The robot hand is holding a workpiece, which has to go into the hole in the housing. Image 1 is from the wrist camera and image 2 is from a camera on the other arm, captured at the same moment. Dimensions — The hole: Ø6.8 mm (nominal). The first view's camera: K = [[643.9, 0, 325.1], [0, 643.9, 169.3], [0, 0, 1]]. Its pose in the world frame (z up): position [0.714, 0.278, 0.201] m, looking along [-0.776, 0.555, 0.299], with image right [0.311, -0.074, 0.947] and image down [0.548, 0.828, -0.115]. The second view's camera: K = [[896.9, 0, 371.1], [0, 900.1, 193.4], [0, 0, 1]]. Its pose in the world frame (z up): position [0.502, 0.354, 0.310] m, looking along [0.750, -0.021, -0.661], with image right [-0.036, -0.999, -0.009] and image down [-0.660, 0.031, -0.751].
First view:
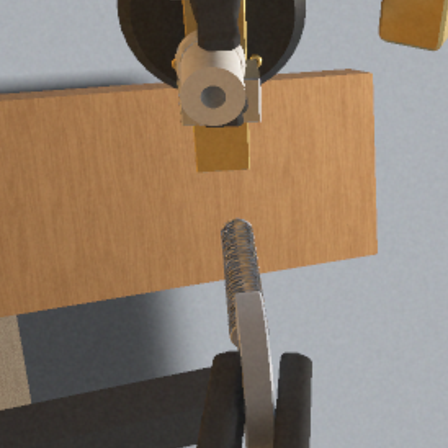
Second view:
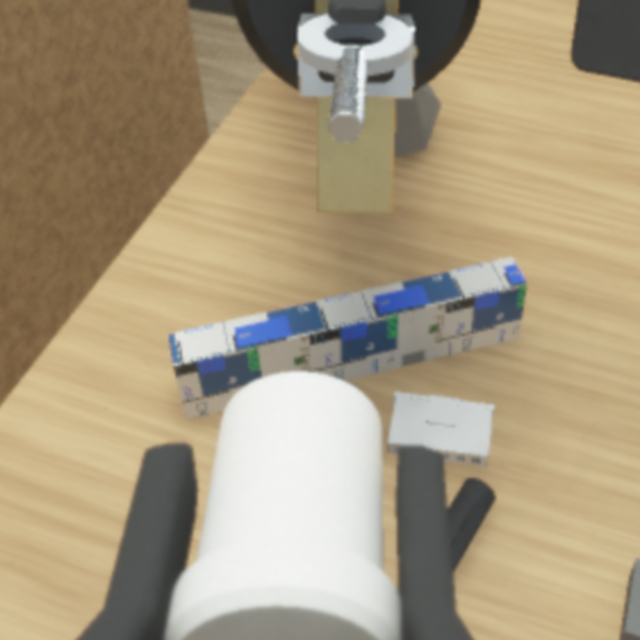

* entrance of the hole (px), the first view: (213, 97)
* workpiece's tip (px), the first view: (236, 230)
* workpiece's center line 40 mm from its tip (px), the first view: (257, 406)
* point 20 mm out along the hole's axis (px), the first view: (216, 133)
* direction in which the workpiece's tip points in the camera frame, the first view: [-0.19, -0.50, 0.84]
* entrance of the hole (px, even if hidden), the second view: (301, 430)
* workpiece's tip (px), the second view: (345, 127)
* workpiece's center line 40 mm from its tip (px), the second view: (356, 30)
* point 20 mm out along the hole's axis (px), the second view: (311, 310)
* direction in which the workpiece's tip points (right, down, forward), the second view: [-0.03, 0.55, -0.83]
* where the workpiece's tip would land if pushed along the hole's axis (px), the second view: (333, 415)
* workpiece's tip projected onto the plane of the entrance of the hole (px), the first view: (221, 85)

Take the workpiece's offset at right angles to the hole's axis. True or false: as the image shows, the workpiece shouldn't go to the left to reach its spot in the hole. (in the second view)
False

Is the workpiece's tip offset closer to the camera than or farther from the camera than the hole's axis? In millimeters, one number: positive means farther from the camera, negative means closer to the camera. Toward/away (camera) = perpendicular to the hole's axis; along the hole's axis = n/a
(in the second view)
-3

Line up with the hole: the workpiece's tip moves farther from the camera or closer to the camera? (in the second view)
farther

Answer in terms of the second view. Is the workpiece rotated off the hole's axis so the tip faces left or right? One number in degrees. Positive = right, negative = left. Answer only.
-2

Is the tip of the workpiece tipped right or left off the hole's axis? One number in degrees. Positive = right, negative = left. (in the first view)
-1
